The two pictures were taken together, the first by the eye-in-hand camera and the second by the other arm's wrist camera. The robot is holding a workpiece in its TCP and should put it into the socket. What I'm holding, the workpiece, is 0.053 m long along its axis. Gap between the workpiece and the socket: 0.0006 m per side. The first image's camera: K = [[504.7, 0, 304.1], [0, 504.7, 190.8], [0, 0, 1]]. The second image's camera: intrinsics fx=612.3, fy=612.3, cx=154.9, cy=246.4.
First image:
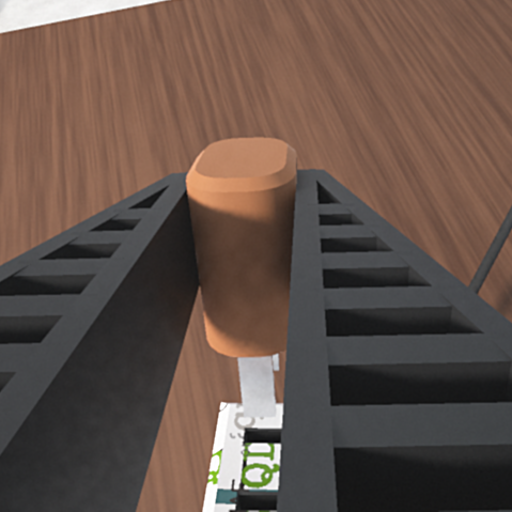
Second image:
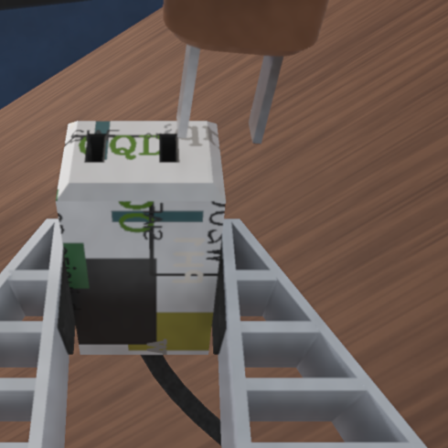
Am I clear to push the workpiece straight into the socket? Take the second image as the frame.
Not yet. Tilt the workpiece's rear end 5.4° to the left and 3.0° toward the viewer, pivoting on its tip. Move the workpiece 15 mm to the left and 1 mm toward the viewer. Then slide it straight in.

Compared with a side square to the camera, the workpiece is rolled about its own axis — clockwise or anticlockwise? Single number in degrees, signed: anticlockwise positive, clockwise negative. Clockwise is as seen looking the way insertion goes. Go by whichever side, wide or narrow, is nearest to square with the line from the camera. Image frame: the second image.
10.5
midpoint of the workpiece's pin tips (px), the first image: (262, 391)
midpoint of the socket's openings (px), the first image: (262, 466)
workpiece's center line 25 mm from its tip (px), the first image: (254, 292)
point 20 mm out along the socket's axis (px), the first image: (259, 394)
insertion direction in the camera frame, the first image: [-0.02, 0.87, 0.49]
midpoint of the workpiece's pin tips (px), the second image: (217, 131)
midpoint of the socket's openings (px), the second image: (132, 147)
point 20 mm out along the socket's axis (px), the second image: (128, 40)
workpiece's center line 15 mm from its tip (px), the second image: (233, 49)
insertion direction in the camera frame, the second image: [0.00, 0.69, 0.73]
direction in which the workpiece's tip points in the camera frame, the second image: [-0.10, 0.72, 0.69]
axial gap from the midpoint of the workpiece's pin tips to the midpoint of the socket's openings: 3 mm
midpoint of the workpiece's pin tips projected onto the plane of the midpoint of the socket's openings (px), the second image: (216, 144)
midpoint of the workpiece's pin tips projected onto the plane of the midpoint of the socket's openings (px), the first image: (263, 399)

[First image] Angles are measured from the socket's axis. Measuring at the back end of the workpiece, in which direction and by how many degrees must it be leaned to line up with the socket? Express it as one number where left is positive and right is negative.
-2.2°

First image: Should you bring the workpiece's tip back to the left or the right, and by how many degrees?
The left, 2.2°

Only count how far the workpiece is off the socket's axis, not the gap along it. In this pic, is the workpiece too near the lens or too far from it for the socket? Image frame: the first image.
Too far

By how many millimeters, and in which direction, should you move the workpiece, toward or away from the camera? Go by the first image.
15 mm toward the camera
